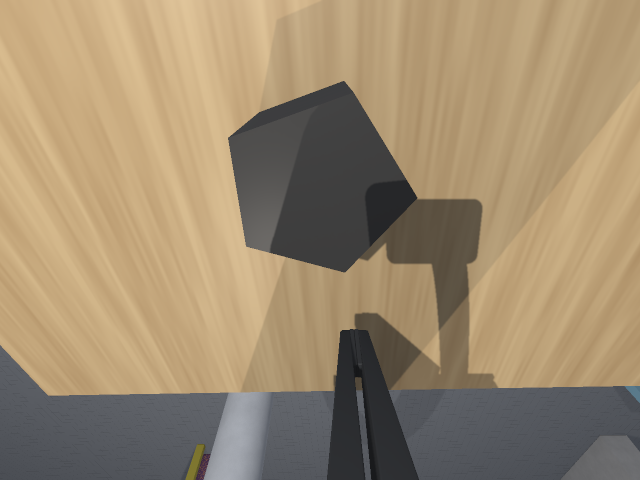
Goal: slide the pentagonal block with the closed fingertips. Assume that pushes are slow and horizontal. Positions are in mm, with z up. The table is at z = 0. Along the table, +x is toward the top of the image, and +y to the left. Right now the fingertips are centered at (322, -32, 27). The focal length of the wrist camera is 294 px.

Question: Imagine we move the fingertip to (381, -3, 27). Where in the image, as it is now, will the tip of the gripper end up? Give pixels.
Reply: (282, 221)

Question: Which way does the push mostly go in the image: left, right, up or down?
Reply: up

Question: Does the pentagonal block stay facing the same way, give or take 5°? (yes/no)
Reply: no

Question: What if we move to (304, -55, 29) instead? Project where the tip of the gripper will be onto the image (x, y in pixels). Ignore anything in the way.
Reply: (399, 365)

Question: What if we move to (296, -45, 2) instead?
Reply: (369, 332)

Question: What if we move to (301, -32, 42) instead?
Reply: (353, 394)

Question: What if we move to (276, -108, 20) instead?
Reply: (484, 383)

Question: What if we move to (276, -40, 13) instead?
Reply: (359, 369)

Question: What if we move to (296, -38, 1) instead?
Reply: (356, 330)
